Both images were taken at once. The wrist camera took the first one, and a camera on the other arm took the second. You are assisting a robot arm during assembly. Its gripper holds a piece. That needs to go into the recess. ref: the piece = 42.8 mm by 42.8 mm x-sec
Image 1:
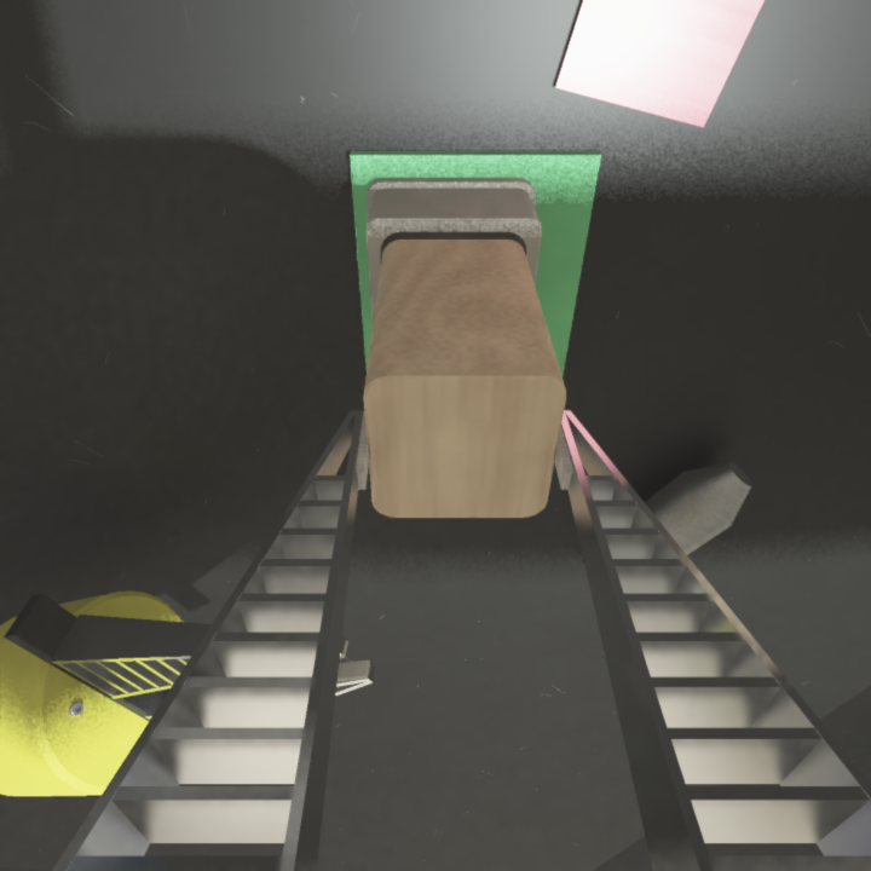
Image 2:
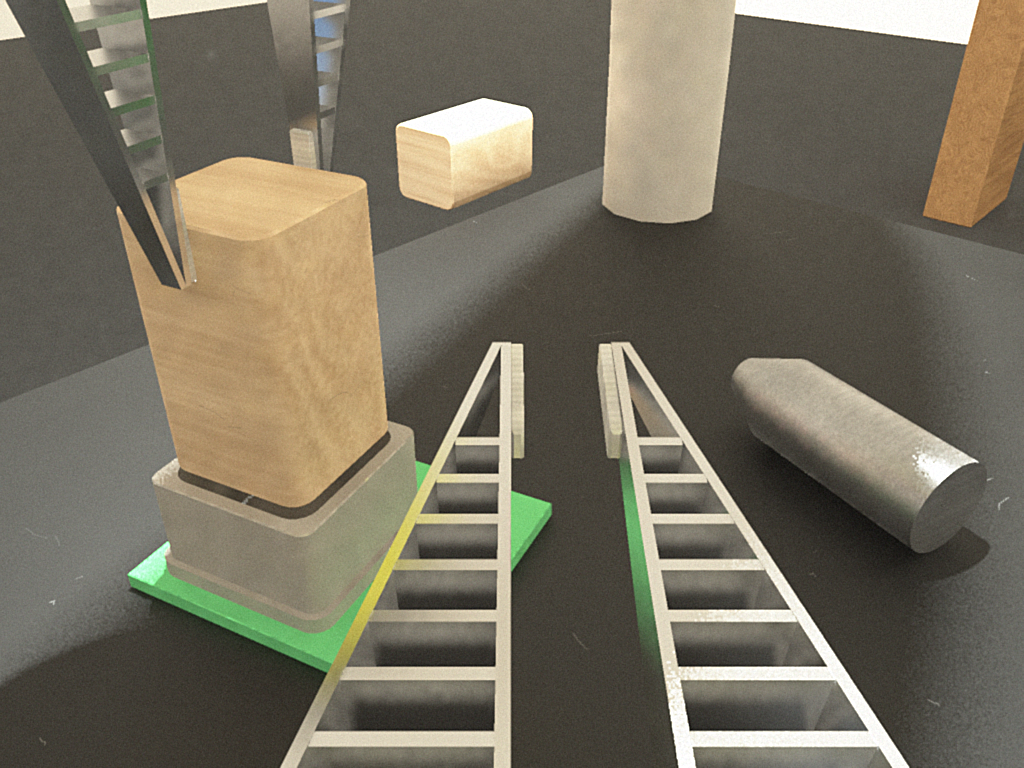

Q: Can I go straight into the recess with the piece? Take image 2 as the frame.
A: Yes. It's lined up and straight, so guide it straight in.
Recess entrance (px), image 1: x=451, y=300
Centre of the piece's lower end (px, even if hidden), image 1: x=452, y=304
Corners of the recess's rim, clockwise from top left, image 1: x=379, y=231, x=528, y=231, x=514, y=358, x=385, y=358
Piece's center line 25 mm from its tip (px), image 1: x=454, y=346
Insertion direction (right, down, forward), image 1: [0.00, -0.65, 0.76]
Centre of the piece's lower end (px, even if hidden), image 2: x=286, y=445
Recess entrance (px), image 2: x=287, y=453
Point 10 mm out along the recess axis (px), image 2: x=282, y=423
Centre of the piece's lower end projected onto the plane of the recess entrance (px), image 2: x=288, y=453
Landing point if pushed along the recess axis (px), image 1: x=451, y=300
